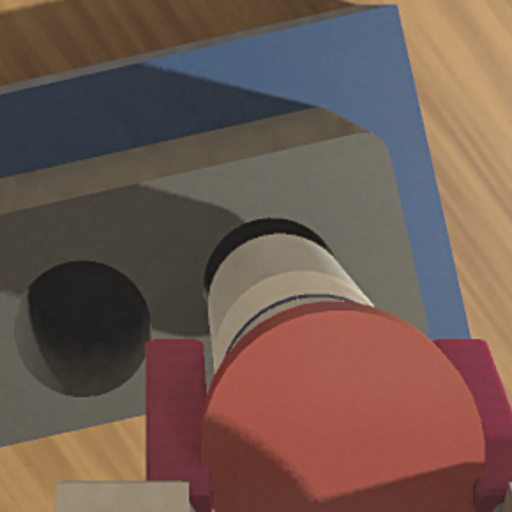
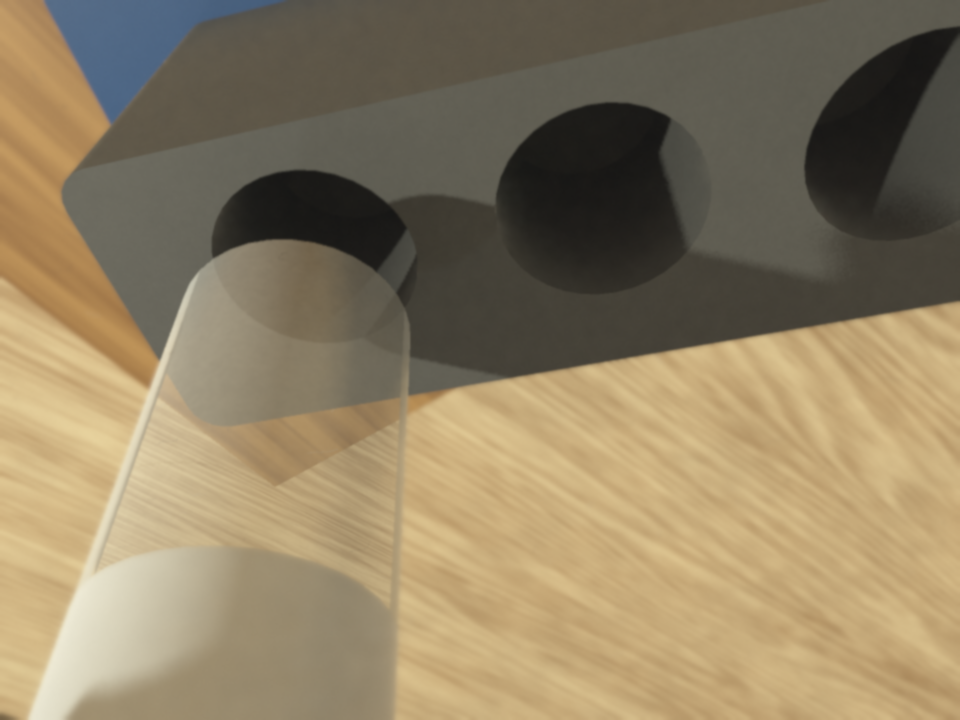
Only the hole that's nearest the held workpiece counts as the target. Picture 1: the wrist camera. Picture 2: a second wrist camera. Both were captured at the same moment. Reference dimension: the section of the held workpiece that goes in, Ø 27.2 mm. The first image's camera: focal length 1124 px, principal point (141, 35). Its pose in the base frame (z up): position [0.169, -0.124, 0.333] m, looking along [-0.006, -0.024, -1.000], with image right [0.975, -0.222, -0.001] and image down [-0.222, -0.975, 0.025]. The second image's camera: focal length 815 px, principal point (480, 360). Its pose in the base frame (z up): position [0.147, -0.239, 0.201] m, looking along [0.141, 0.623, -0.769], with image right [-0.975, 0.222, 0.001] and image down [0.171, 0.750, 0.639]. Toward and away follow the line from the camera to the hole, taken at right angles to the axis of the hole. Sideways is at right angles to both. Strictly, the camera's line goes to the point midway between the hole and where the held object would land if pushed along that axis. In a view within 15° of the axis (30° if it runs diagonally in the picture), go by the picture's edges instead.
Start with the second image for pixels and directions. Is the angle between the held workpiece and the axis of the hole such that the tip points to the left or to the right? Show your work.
Tip at (298, 327)
30 mm back along its center line: (259, 532)
If it were straight, that would be at (244, 521)
The difference has a component of 17.2 px to the right
At about 10.81 px/mm, that's 17.2 / 10.81 = 1.6 mm
Its rear end leans asin(1.6 / 30) = 3° that way, so its tip points to the left
Answer: left
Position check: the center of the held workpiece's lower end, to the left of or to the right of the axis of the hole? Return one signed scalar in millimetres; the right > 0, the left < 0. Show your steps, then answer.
Tip at (298, 327), hole at (315, 263)
Gap along the axis ≈ 14.5 mm
Pushed straight in, it lands at (317, 262)
Its miss has a component of 1.2 px to the right
Scale that way ≈ 7.53 px/mm
Offset = 1.2 / 7.53 = 0.2 mm
Answer: 0.2
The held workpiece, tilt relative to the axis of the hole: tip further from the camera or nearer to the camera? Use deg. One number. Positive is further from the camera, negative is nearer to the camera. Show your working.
Tip at (298, 327)
30 mm back along its center line: (259, 532)
If it were straight, that would be at (244, 521)
The difference has a component of 8.6 px further from the camera
At about 6.6 px/mm, that's 8.6 / 6.6 = 1.3 mm
Its rear end leans asin(1.3 / 30) = 2° that way, so its tip points nearer to the camera
Answer: -2
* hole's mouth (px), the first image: (272, 286)
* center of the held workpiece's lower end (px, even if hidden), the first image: (280, 305)
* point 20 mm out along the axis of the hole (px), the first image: (284, 313)
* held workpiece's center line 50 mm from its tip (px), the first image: (310, 377)
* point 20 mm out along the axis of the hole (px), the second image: (289, 356)
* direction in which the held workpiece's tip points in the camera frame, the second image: [-0.04, -0.68, 0.73]
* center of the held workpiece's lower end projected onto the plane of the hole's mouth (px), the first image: (271, 286)
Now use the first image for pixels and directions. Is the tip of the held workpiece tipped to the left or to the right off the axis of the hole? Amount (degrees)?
0 deg
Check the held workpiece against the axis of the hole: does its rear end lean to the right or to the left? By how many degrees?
0 deg
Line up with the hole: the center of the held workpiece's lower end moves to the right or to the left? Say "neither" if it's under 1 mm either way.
neither
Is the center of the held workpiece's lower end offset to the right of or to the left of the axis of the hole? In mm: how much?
left, 0.2 mm
